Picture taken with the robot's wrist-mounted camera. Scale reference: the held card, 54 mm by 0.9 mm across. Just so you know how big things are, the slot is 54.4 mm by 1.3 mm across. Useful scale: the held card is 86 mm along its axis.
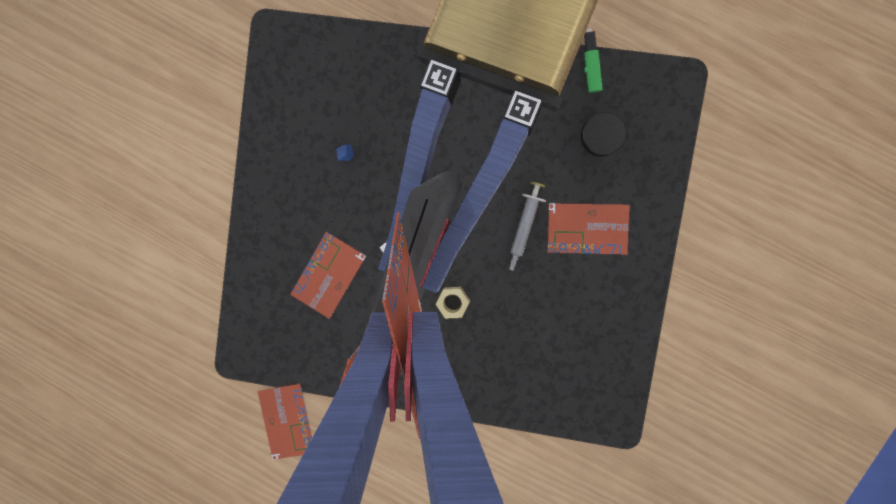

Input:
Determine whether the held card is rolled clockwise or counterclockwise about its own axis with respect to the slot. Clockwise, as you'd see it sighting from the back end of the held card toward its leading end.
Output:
counterclockwise
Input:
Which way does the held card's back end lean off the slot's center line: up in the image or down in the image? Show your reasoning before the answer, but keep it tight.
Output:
Leading end at [410, 264]
50 mm back along its center line: [406, 317]
If it were straight, that would be at [373, 304]
The difference has a component of 12.4 px down in the image
At about 2.39 px/mm, that's 12.4 / 2.39 = 5.2 mm
Its back end leans asin(5.2 / 50) = 6° that way, so its leading end points up in the image
=> down
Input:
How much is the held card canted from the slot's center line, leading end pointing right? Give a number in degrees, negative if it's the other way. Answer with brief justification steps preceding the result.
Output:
Leading end at [410, 264]
50 mm back along its center line: [406, 317]
If it were straight, that would be at [373, 304]
The difference has a component of 31.9 px right
At about 2.48 px/mm, that's 31.9 / 2.48 = 12.9 mm
Its back end leans asin(12.9 / 50) = 15° that way, so its leading end points left
=> -15
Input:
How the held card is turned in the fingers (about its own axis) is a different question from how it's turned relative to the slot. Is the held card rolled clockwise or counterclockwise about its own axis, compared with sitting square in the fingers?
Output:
counterclockwise
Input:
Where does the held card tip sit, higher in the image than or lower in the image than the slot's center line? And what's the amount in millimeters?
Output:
5.5 mm lower
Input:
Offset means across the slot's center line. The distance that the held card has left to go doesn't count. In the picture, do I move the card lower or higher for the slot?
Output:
Move it higher in the picture.
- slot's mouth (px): [410, 249]
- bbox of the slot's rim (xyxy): [393, 200, 427, 295]
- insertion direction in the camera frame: [0.21, -0.28, 0.94]
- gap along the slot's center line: 6.6 mm
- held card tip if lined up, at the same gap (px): [406, 253]
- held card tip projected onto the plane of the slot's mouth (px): [414, 260]
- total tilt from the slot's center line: 16°
